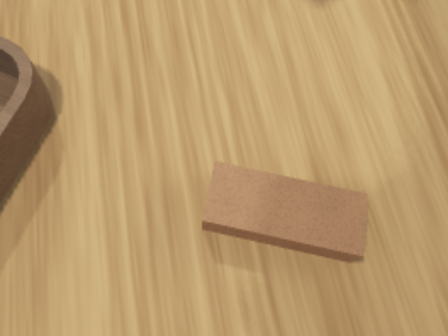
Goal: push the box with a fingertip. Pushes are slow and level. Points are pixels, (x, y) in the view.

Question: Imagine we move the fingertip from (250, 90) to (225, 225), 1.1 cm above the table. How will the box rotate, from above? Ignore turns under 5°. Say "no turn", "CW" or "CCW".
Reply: CCW
